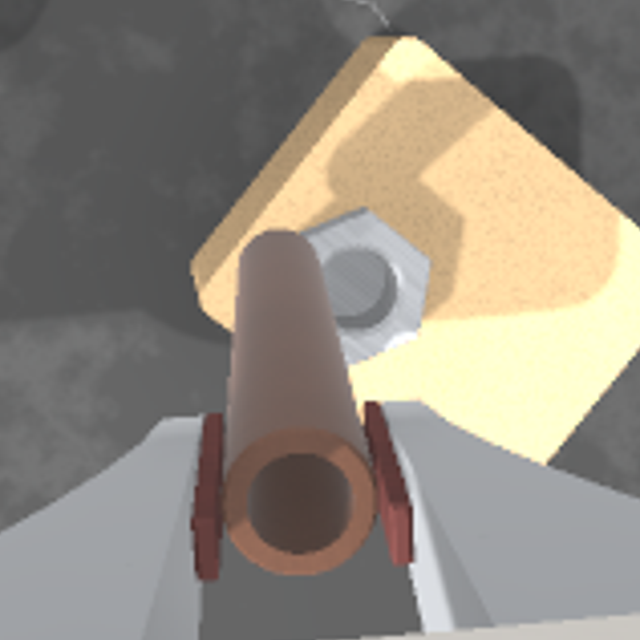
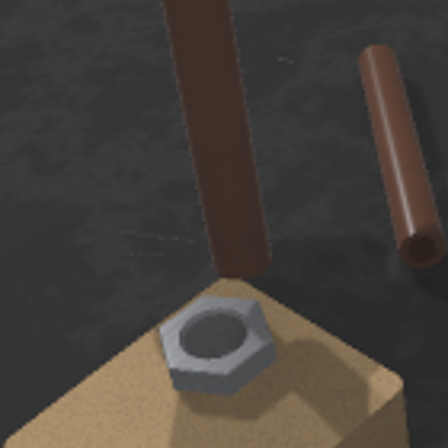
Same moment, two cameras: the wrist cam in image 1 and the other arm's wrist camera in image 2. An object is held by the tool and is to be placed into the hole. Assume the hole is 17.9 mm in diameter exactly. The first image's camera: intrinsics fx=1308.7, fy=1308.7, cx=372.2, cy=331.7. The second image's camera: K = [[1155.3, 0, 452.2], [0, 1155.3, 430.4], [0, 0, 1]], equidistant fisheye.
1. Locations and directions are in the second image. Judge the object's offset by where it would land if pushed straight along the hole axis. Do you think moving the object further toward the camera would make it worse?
No
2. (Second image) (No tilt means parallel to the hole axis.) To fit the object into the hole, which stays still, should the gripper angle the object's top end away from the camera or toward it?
Angle the top end 5.3 degrees toward the camera.
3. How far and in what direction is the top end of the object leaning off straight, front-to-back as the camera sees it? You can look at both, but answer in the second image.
5.3° away from the camera
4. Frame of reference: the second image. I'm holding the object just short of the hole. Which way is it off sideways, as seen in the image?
Right.
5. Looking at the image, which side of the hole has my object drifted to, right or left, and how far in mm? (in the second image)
Right, 12 mm
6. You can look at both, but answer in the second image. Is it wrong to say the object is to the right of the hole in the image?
No
